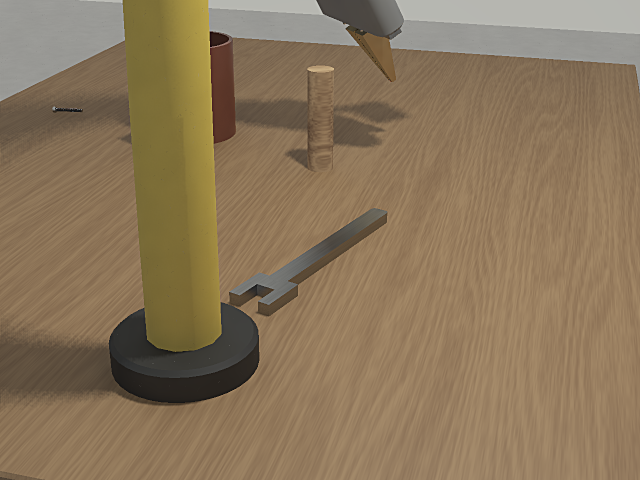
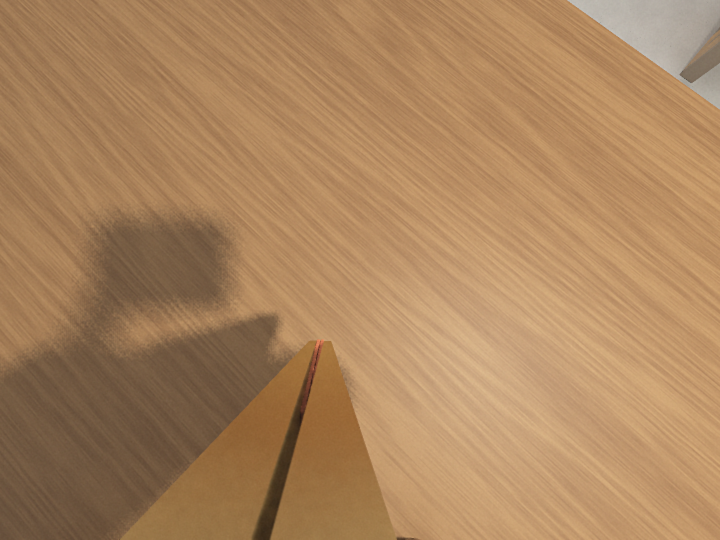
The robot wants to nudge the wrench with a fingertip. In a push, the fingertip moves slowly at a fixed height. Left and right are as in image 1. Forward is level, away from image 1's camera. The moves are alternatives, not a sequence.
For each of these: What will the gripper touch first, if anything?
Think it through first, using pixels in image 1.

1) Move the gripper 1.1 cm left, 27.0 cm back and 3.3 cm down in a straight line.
Path of the gripper's tip: [392, 80] to [402, 221]
Height above the table: 6.3 cm to 2.9 cm
Nothing is in the way.
Answer: Nothing

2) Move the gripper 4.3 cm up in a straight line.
Path of the gripper's tip: [392, 80] to [394, 36]
Height above the table: 6.3 cm to 10.6 cm
Nothing is in the way.
Answer: Nothing
